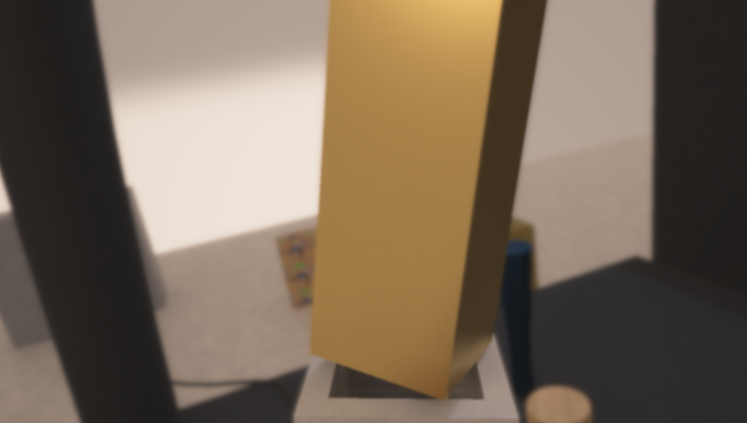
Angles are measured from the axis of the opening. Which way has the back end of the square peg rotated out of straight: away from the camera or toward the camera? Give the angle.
Away from the camera, 4°
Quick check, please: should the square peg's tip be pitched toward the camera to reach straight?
No
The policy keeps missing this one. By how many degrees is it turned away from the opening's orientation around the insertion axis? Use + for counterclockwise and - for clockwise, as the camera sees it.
-25°
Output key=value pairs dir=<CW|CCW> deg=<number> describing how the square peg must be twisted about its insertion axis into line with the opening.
dir=CCW deg=25
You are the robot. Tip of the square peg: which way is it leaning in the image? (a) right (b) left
b
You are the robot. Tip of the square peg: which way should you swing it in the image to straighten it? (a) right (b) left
a
